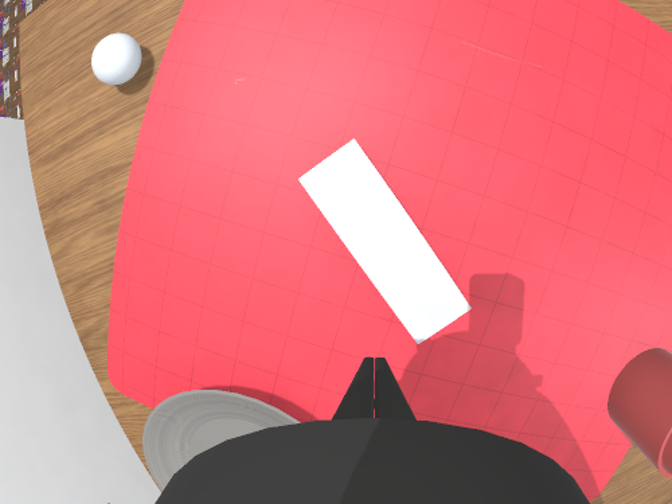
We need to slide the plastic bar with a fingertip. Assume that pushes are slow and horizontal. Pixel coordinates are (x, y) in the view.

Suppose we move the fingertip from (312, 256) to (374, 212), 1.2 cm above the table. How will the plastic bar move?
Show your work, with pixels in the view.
In the view, it goes mostly right.
The center of mass is at (387, 243).
The push's line passes above the center of mass.
Pushing right, above the center of mass, turns it clockwise.
Answer: It slides, and turns clockwise by about 25° (seen from above).
